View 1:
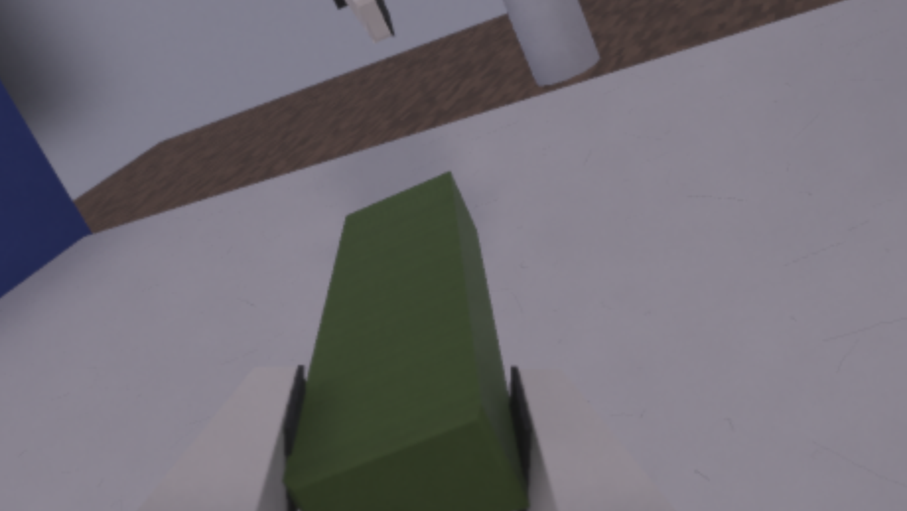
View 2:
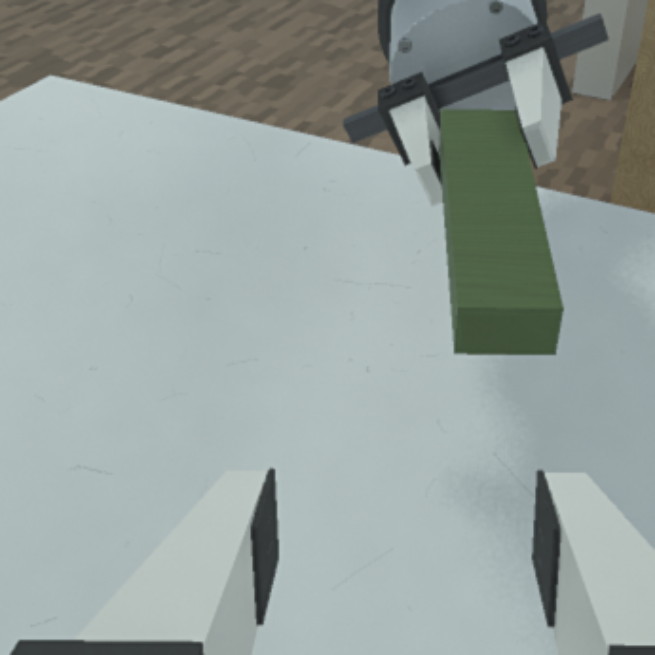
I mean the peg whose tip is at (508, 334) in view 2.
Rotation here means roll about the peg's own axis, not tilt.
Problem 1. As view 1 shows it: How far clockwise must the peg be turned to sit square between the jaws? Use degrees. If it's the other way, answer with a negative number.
24
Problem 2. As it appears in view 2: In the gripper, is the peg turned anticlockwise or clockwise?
clockwise
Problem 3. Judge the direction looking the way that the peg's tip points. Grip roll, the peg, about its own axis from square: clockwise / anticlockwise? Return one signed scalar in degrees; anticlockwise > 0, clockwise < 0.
24
